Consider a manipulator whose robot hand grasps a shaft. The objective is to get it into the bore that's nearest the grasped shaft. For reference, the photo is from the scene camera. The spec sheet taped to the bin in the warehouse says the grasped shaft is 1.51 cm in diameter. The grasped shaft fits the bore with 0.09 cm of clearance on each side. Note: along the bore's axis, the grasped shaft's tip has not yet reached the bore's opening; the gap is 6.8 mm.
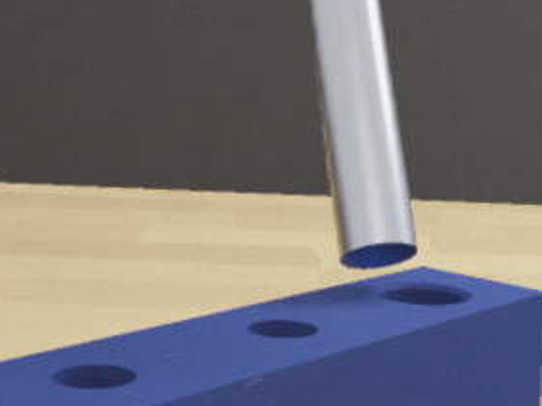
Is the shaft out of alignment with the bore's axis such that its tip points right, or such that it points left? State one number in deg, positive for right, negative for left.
+11
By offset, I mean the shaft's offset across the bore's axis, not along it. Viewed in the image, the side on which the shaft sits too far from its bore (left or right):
Left
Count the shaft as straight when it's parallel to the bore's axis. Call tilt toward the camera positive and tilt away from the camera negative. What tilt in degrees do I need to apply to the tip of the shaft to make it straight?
-30°
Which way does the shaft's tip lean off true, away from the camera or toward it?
Toward
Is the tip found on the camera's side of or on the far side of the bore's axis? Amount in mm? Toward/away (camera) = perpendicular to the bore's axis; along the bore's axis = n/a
1 mm to the camera's side
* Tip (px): [378, 256]
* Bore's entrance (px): [422, 293]
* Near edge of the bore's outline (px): [422, 303]
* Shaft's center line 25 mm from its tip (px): [362, 135]
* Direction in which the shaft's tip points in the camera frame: [0.15, 0.87, -0.46]
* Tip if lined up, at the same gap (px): [424, 257]
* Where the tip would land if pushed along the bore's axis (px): [376, 291]
